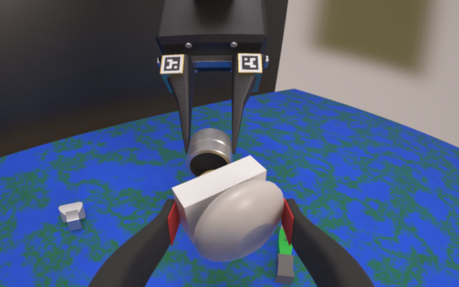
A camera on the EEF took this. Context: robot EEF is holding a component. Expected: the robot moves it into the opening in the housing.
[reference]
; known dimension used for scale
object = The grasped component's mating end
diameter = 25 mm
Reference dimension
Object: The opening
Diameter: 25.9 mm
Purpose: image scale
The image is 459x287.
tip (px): (208, 183)
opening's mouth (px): (208, 167)
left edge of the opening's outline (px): (189, 165)
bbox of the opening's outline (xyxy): [189, 152, 228, 180]
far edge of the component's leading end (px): (208, 194)
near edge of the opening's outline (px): (210, 152)
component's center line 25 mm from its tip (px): (228, 208)
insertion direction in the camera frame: [0.00, -0.64, 0.77]
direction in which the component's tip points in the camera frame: [-0.53, -0.49, 0.69]
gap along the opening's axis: 12 mm
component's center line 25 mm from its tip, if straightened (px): (205, 215)
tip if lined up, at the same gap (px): (207, 179)
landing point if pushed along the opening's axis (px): (209, 170)
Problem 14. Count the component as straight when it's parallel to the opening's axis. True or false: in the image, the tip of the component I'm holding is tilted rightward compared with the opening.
False
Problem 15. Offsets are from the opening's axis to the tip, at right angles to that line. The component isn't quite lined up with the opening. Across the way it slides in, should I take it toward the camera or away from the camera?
toward
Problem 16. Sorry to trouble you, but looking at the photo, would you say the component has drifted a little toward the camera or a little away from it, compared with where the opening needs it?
away
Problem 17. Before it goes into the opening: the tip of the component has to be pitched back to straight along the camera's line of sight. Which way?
Toward the lens
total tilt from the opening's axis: 32°
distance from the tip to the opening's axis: 3 mm
